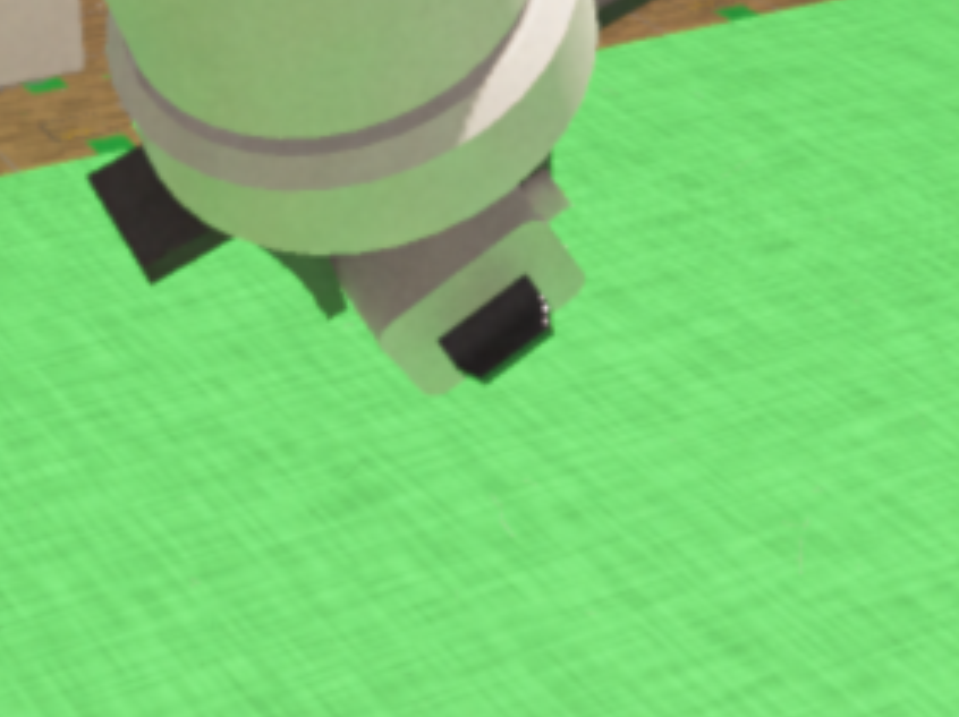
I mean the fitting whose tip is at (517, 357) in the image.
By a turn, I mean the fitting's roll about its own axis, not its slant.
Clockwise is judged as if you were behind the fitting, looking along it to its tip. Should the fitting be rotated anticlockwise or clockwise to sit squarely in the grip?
Anticlockwise
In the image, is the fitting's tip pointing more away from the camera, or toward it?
Toward
